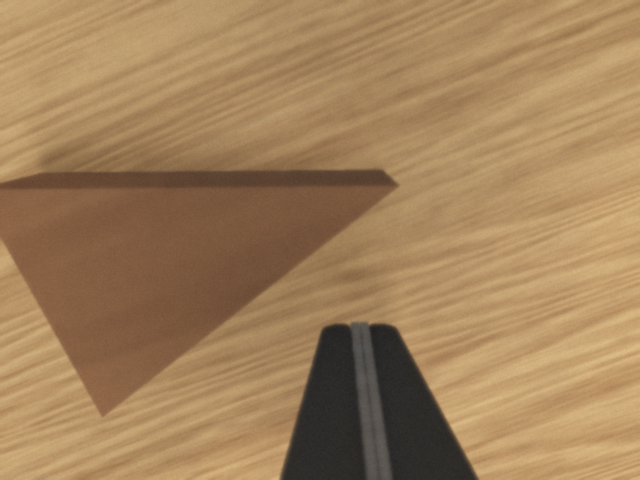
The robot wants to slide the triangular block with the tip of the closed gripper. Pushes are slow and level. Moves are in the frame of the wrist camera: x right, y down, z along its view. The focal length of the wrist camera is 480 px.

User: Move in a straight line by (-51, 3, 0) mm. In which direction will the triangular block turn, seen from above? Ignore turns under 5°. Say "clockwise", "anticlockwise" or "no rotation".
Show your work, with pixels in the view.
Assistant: The push goes from (358, 333) to (129, 345).
In the view, it goes mostly left.
The center of mass is at (173, 253). Projected to the push's height, it's at (168, 258).
The push's line passes below the center of mass.
Pushing left, below the center of mass, turns it clockwise.
Answer: clockwise
